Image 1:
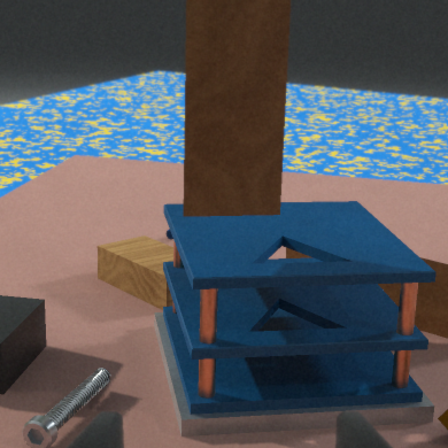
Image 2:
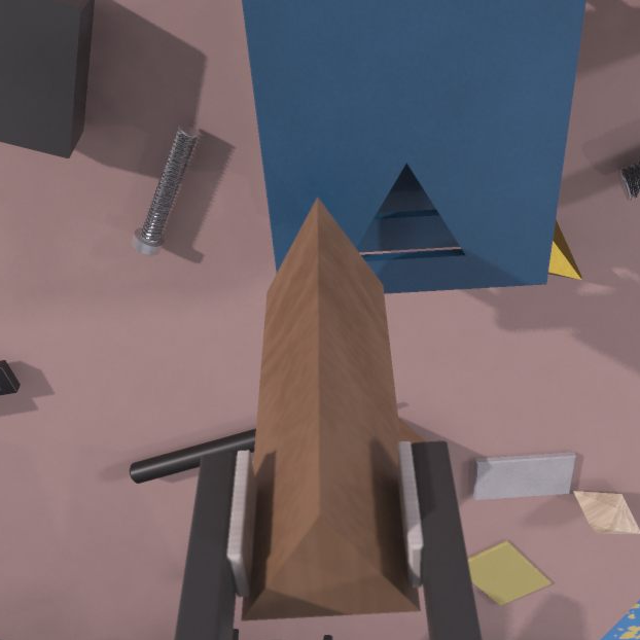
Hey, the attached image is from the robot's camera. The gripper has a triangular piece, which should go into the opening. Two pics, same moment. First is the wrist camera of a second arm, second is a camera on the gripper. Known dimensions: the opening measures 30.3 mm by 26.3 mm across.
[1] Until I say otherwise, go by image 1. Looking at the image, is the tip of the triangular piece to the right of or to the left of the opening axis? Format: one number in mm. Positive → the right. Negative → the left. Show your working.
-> Tip at (227, 208), opening at (295, 253)
Gap along the axis ≈ 14.0 mm
Pushed straight in, it lands at (226, 253)
Its miss has a component of 69.2 px to the left
Scale that way ≈ 3.34 px/mm
Offset = 69.2 / 3.34 = 20.7 mm
So: -20.7
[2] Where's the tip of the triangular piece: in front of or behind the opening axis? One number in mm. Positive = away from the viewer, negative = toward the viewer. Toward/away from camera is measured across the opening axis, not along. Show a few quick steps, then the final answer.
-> Image 1: tip at (227, 208), opening at (295, 253)
Image 2: tip at (322, 259), opening at (406, 228)
Let g be the gap along the axis, d the offset away from image 1's camera, and s the offset to the right in image 1
s ≈ -20.7 mm
In image 1 it looks 12.1 mm out along the axis: 0.95 g + 0.31 d + 0.01 s = 12.1
In image 2 it looks 3.4 mm out along the axis: 0.51 g - 0.81 d + 0.31 s = 3.4
Solving: g = 14.0 mm, d = -3.3 mm
So: -3.3
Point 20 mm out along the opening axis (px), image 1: (298, 188)
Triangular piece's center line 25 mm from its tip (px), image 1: (230, 123)
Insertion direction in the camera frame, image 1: [-0.03, 0.94, 0.34]
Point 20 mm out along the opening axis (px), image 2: (414, 272)
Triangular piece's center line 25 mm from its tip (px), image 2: (323, 323)
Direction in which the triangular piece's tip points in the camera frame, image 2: [-0.03, -0.66, 0.75]
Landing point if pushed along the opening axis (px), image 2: (322, 229)
